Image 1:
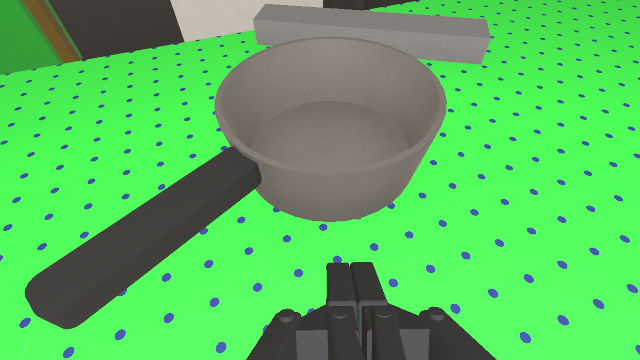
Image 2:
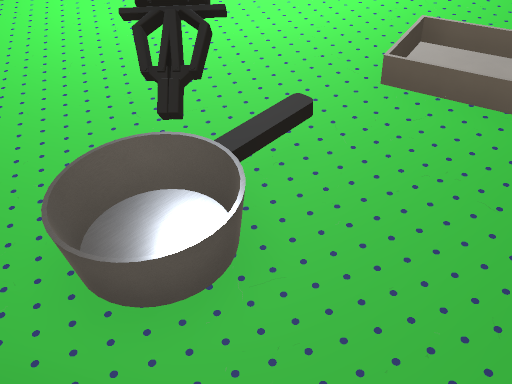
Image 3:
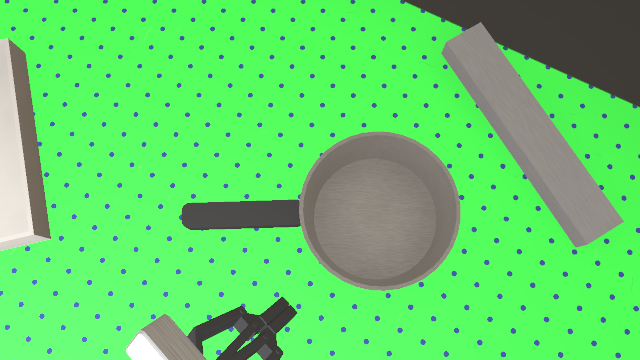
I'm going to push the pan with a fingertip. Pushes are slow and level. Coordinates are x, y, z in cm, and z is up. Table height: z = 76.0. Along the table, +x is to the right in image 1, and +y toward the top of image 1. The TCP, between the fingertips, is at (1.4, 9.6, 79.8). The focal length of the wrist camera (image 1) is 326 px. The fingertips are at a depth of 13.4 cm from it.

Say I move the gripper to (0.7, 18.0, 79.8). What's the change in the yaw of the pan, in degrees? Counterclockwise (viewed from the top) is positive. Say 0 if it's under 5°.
0
